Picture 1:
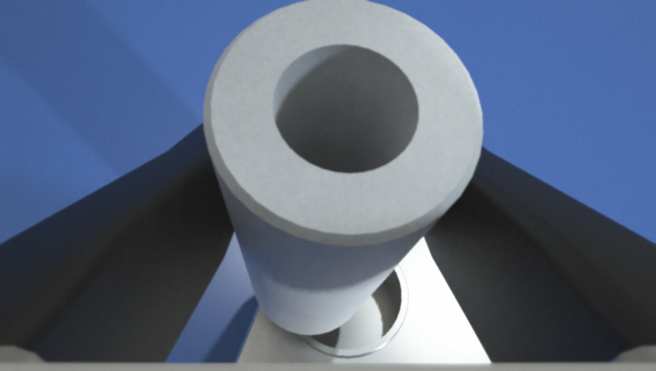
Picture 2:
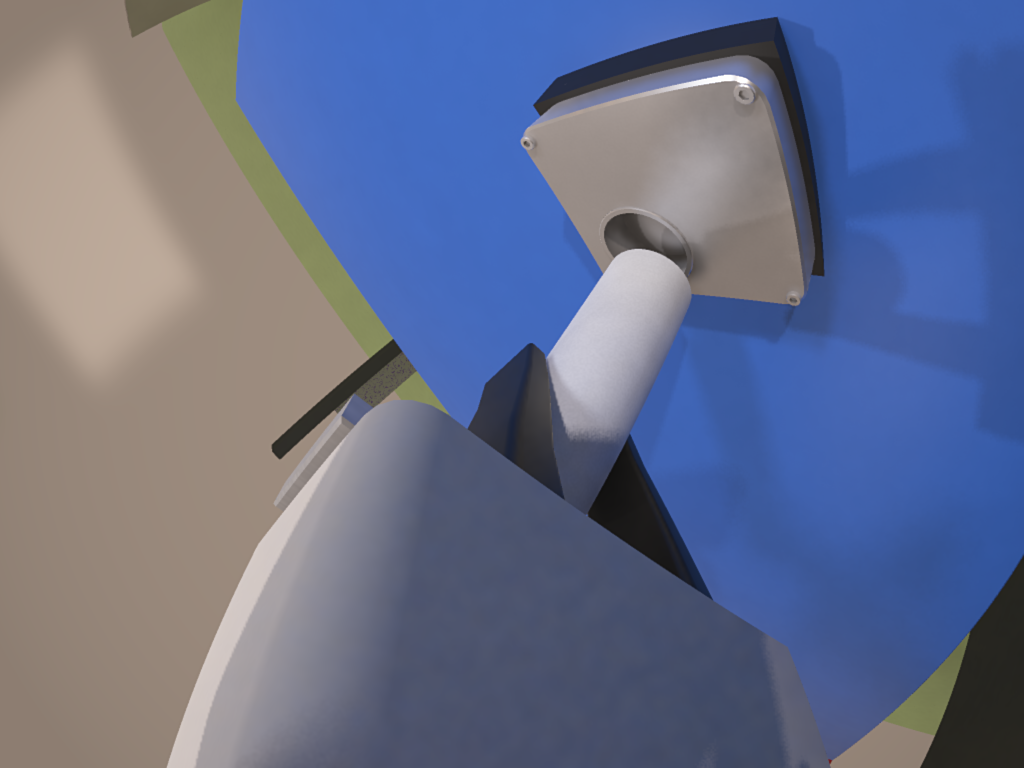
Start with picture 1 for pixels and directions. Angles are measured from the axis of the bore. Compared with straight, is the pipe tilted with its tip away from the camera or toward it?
It's tilted with its tip away from the camera.
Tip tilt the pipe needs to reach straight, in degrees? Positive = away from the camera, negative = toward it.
-9°
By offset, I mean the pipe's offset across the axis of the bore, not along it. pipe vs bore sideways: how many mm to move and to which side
11.7 mm, right
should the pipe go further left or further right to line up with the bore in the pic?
further right
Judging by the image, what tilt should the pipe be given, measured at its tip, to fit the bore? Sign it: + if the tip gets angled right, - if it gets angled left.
4°
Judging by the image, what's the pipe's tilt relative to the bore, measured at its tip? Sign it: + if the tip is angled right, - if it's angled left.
-4°
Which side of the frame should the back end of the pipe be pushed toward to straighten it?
Left
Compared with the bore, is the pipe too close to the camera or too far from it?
Too far
